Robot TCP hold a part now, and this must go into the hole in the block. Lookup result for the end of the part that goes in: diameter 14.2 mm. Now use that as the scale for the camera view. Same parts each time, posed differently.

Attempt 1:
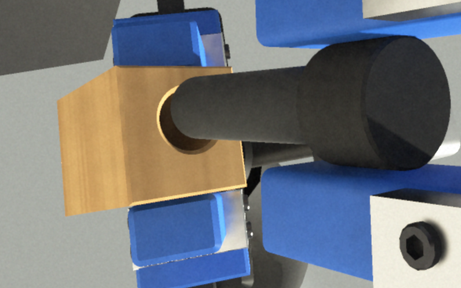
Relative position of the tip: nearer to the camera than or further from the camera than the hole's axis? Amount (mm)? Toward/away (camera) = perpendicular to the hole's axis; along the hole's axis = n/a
0.9 mm further

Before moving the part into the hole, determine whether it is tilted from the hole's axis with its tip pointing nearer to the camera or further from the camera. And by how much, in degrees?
3° further

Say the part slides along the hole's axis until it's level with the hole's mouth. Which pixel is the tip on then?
[192, 110]

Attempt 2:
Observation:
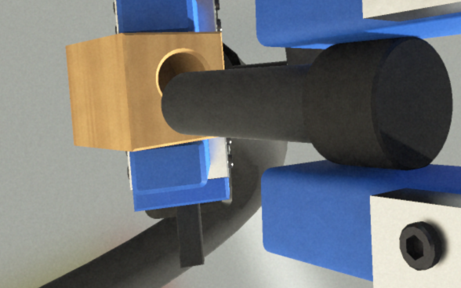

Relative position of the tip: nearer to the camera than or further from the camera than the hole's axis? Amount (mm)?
12.6 mm nearer

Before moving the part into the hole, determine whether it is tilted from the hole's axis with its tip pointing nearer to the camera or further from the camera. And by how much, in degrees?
2° nearer

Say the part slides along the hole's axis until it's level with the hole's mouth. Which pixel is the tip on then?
[140, 104]

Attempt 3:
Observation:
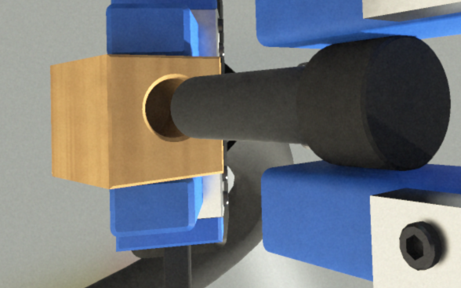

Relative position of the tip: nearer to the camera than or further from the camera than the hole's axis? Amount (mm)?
0.0 mm

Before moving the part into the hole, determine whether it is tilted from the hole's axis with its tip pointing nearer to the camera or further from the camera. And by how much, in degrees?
0°

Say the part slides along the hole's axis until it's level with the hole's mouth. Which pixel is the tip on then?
[176, 107]

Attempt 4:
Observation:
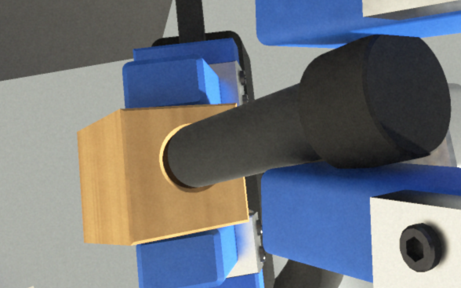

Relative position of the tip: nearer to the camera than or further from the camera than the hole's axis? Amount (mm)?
2.7 mm nearer

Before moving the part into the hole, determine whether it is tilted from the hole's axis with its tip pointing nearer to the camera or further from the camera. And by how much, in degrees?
8° nearer

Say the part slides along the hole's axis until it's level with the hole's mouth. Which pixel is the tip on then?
[183, 158]

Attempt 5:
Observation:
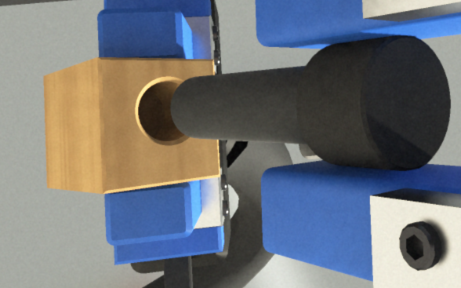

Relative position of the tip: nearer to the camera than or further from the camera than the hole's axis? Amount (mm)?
1.9 mm further

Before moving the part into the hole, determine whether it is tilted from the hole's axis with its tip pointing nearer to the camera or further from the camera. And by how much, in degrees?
0°

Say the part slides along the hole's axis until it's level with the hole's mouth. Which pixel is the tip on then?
[177, 110]

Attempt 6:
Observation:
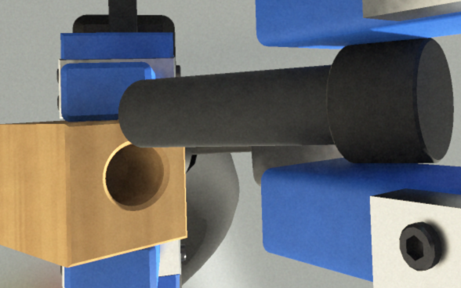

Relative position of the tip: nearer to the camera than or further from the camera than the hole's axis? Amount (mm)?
8.0 mm nearer

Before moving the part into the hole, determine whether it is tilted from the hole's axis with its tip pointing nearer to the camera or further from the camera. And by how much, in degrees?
14° nearer

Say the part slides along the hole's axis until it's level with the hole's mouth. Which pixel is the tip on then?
[110, 114]

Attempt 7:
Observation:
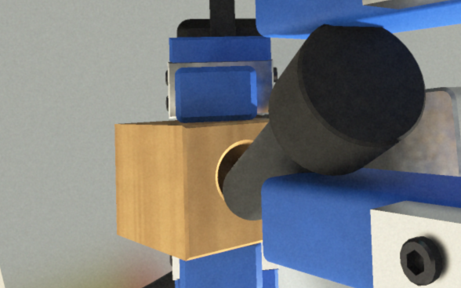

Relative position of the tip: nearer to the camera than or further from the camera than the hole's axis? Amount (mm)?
0.8 mm nearer

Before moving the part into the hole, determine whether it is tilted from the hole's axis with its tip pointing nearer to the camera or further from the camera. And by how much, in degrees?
21° further

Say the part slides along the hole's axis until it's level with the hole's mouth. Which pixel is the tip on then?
[240, 187]

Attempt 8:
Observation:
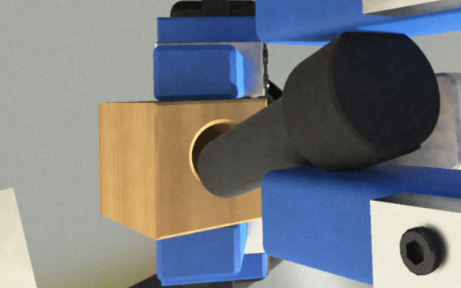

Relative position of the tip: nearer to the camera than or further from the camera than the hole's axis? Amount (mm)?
0.2 mm nearer

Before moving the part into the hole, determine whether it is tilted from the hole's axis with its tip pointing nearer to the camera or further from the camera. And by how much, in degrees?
9° further

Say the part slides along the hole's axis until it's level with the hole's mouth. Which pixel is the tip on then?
[219, 165]
